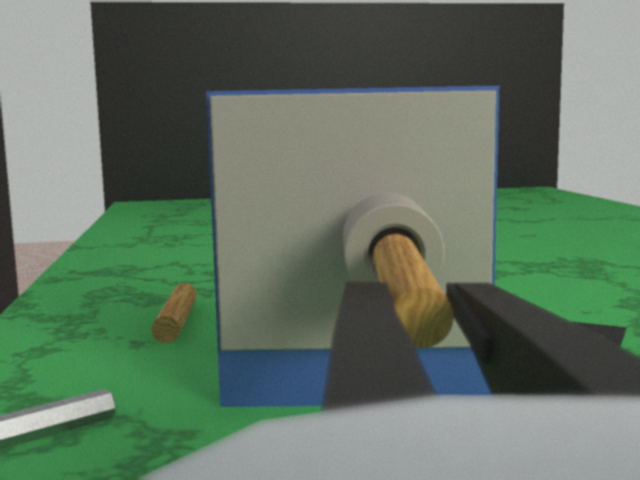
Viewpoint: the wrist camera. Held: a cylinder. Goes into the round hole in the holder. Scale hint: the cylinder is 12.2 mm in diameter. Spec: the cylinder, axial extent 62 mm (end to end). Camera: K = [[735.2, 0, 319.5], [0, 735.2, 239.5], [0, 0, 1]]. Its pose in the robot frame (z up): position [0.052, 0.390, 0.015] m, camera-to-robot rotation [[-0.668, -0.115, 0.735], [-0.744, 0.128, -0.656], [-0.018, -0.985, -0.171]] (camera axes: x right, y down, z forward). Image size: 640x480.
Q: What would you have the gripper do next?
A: It's lined up and straight, so slide it straight in.
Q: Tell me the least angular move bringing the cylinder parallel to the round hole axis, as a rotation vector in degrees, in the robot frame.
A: [0, 0, 0]
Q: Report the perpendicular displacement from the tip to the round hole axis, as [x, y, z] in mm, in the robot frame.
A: [0.0, 0.0, 0.2]
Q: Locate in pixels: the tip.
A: (395, 256)
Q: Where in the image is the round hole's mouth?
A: (394, 254)
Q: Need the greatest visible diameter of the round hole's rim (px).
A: 54 px
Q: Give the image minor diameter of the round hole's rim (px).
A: 52 px
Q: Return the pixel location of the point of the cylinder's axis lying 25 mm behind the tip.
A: (403, 275)
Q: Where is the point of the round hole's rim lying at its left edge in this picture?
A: (367, 253)
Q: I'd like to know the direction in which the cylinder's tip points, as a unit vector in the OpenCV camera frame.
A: [0.02, -0.17, 0.98]
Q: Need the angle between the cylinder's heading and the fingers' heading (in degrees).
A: 0 degrees
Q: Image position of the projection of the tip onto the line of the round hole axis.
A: (395, 255)
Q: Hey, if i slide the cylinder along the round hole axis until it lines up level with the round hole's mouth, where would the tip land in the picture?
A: (394, 254)
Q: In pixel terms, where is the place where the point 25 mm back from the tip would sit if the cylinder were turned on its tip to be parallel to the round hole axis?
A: (403, 275)
